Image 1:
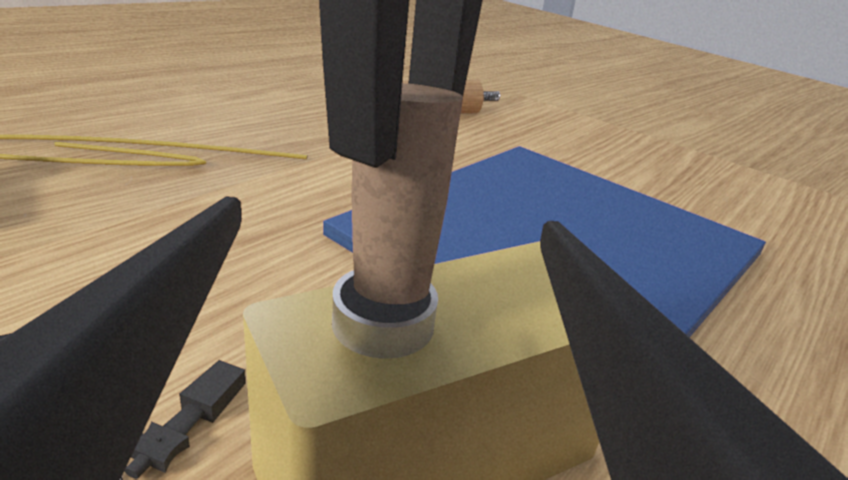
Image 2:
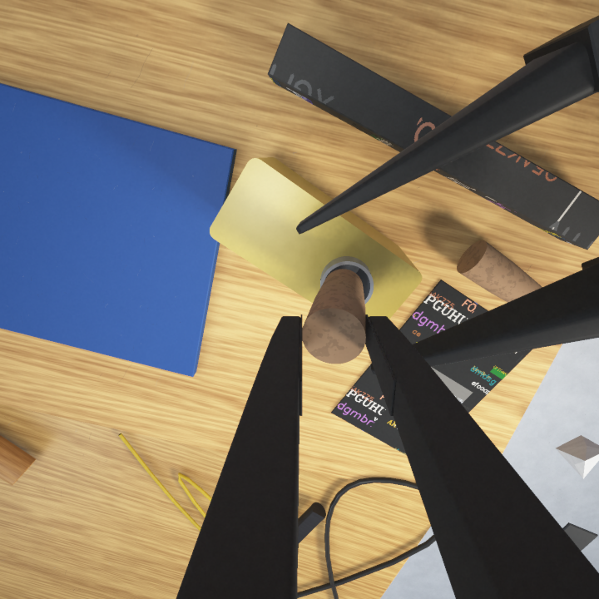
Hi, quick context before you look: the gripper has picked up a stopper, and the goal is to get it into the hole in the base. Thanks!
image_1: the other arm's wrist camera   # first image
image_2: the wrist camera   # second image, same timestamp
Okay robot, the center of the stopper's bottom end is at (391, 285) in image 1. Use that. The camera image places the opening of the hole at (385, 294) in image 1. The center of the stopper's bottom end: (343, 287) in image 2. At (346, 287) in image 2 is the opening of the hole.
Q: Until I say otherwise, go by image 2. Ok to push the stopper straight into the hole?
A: Not yet. Tilt the stopper's tail end 7 degrees right and 2 degrees toward the camera, pivoting on its leading end. Move the stopper 1.6 mm right and 0.8 mm away from the camera. Then push it straight in.
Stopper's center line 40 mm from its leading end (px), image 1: (407, 111)
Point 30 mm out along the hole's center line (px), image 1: (396, 174)
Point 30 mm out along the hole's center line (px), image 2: (351, 313)
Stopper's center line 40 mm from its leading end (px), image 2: (334, 331)
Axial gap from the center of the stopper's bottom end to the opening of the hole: 1.6 mm
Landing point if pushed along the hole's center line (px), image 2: (343, 286)
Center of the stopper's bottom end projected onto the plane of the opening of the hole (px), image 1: (391, 291)
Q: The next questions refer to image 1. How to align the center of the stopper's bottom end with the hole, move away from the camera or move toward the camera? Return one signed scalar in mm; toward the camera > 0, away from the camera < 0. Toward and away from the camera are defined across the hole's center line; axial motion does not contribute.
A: 1.3
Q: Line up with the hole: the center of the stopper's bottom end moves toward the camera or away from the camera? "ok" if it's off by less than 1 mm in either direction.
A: Toward
